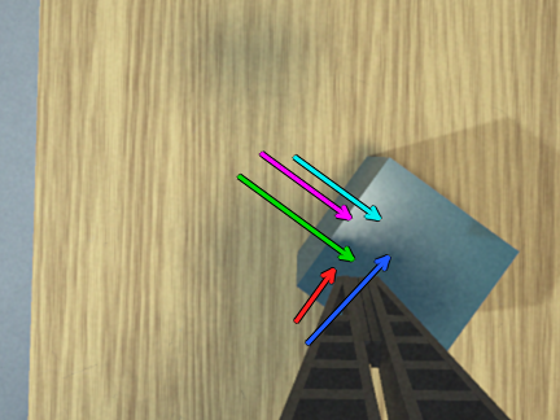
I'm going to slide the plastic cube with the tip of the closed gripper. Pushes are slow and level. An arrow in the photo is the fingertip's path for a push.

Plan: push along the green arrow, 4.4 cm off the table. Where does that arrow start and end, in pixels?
From [239, 176] to [351, 258]

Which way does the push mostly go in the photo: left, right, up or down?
right

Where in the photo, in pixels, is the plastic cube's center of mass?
[391, 251]

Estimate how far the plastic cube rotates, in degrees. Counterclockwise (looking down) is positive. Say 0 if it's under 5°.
22
